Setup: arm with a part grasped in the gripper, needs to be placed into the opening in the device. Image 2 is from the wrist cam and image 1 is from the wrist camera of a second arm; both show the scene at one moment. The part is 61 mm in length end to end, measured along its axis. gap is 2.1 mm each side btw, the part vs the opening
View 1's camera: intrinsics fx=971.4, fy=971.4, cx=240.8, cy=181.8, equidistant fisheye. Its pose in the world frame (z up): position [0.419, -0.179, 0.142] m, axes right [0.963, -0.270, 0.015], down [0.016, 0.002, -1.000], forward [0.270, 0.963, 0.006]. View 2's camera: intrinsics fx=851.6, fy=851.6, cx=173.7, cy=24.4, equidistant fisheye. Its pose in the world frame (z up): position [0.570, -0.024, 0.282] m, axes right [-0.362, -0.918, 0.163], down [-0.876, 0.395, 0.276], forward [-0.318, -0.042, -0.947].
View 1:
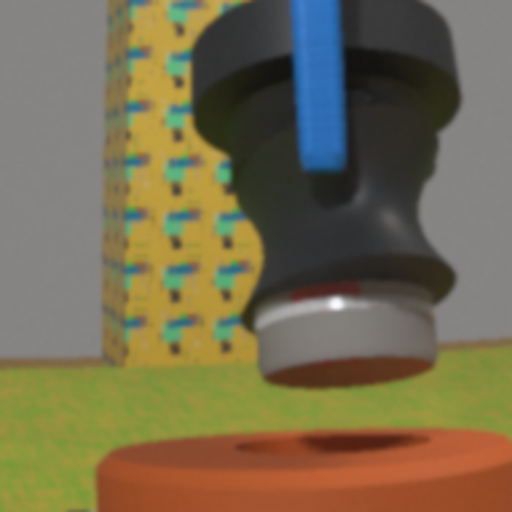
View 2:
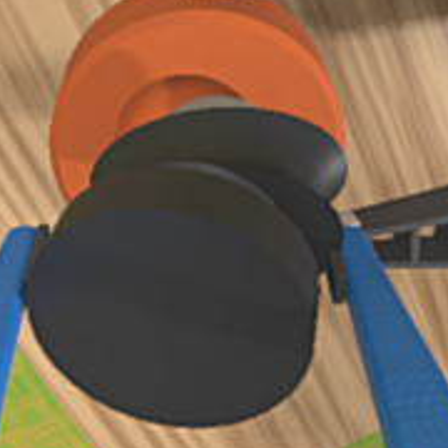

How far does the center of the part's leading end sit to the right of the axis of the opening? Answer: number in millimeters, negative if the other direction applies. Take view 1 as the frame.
3.2
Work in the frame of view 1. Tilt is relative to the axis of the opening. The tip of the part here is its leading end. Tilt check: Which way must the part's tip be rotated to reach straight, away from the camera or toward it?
The tip must be rotated 12° away from the camera.
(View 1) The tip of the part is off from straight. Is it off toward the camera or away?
toward
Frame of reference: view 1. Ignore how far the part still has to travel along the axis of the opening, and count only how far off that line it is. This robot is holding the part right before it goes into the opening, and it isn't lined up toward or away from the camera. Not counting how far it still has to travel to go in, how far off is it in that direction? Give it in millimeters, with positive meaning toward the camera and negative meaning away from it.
+8.1 mm
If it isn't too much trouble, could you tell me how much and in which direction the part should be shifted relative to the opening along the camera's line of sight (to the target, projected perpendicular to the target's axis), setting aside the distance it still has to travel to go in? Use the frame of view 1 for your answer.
8.1 mm away from the camera
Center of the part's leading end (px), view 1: [349, 374]
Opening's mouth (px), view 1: [333, 443]
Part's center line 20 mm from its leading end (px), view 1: [340, 260]
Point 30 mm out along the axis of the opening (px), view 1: [326, 274]
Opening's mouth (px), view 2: [186, 140]
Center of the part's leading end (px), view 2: [222, 152]
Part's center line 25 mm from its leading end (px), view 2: [203, 214]
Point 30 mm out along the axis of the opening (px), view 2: [188, 206]
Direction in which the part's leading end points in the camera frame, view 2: [0.21, -0.37, 0.91]
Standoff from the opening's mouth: 12.4 mm
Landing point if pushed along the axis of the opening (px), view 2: [220, 128]
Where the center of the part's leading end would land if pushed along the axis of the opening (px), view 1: [351, 447]
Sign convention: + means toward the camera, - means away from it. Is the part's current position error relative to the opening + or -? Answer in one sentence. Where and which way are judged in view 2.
The error is +.
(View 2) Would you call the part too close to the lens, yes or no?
Yes
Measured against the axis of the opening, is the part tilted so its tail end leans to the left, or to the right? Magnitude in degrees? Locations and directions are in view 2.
12° left
